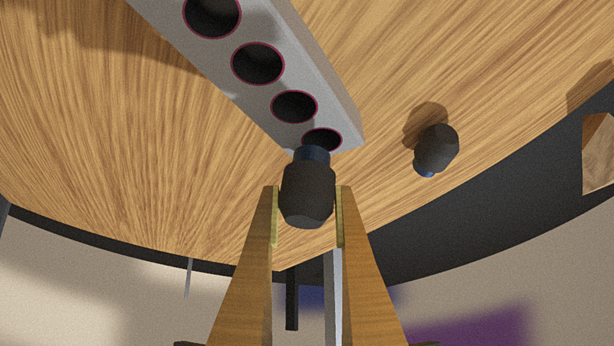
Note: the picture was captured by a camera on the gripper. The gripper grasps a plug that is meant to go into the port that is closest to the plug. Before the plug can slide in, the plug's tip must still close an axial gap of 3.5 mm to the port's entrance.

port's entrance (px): (321, 141)
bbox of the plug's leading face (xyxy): [300, 143, 325, 159]
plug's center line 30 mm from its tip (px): (305, 204)
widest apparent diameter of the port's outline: 38 px
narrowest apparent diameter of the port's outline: 24 px
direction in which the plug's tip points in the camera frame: [0.11, -0.84, 0.52]
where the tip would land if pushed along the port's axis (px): (312, 146)
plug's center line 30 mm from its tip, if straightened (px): (313, 205)
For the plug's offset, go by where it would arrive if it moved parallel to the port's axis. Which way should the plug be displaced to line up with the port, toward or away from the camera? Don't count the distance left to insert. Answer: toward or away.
toward
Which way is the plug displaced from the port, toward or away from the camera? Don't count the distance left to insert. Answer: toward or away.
away
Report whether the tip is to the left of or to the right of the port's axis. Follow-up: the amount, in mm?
left, 4.9 mm
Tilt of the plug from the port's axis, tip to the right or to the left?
right
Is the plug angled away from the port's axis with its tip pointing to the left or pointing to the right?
right
